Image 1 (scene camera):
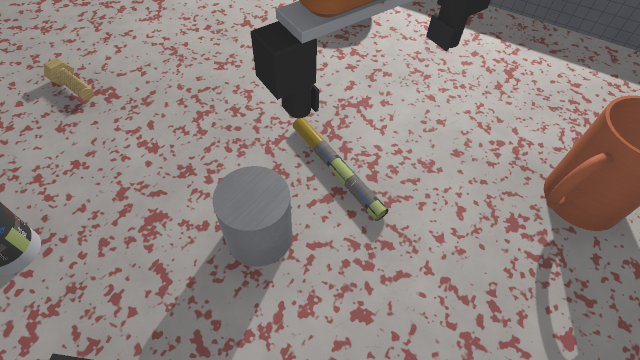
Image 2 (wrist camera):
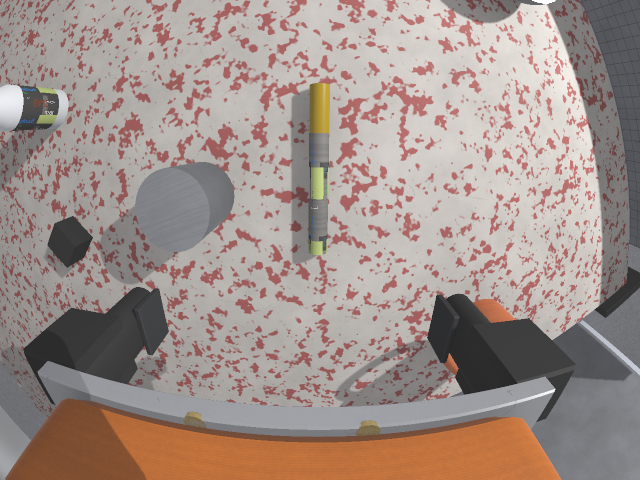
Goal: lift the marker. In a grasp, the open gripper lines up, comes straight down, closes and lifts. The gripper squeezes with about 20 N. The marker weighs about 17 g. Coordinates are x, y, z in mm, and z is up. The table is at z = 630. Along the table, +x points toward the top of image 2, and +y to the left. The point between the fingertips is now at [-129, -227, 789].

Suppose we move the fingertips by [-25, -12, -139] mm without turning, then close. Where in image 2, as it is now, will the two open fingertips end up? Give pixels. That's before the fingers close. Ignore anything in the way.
[257, 251] and [381, 253]

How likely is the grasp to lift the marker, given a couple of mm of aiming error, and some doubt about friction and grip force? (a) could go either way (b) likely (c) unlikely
c
